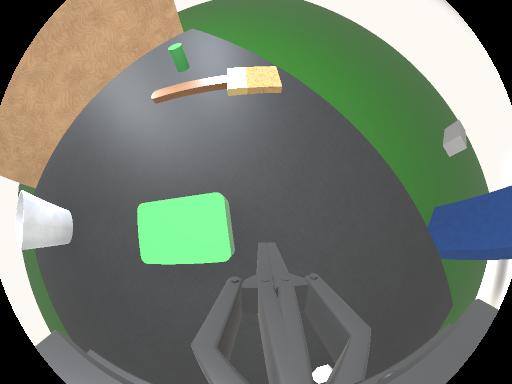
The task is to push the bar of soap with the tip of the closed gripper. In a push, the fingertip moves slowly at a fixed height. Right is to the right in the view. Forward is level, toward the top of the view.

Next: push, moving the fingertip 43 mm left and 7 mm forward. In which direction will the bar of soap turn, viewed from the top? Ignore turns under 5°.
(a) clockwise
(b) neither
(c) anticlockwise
b
